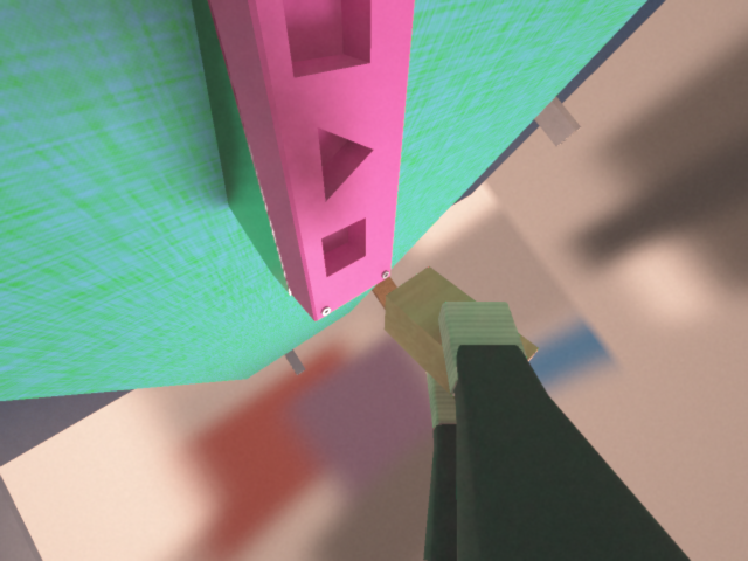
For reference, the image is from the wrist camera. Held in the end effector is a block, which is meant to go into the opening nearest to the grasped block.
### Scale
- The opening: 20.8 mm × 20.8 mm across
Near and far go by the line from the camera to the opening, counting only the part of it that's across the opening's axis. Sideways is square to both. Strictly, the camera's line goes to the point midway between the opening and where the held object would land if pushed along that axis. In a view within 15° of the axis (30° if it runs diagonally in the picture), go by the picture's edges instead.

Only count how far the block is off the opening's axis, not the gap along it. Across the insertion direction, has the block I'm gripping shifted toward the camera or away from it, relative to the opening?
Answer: It has shifted away from the camera.
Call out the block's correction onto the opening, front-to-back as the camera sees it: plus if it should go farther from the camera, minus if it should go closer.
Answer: -1.1 mm
